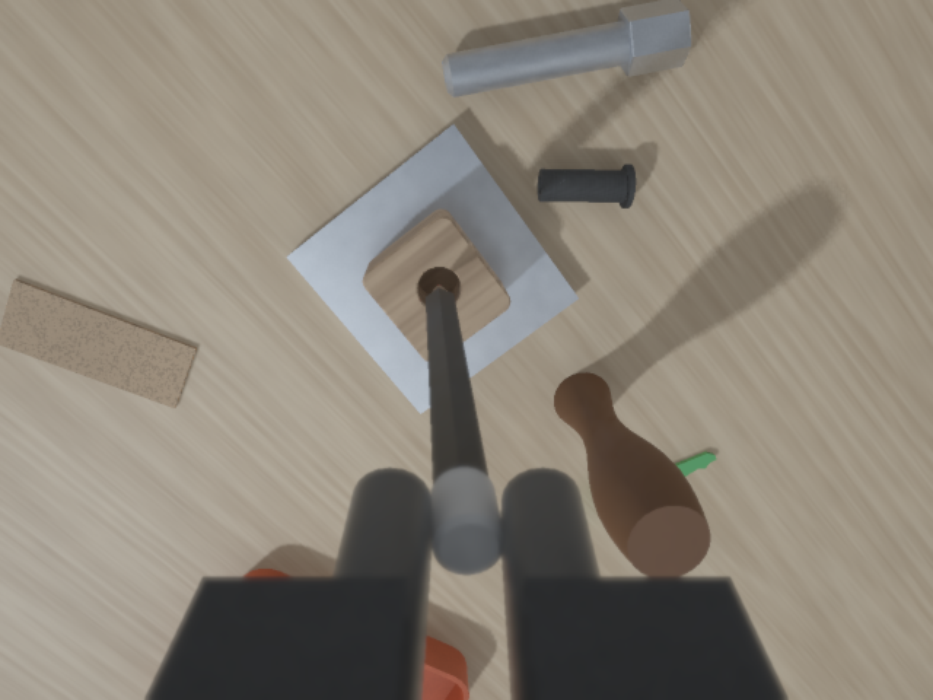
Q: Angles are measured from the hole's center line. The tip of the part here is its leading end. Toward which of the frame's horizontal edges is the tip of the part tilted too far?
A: Toward the top edge

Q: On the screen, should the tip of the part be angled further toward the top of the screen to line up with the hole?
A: No

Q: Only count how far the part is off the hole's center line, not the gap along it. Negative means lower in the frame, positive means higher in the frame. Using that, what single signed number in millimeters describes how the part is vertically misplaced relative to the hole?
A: +2.0 mm

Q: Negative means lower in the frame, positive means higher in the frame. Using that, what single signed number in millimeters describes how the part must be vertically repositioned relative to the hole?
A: -2.0 mm

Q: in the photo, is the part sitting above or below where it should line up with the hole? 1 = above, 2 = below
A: 1
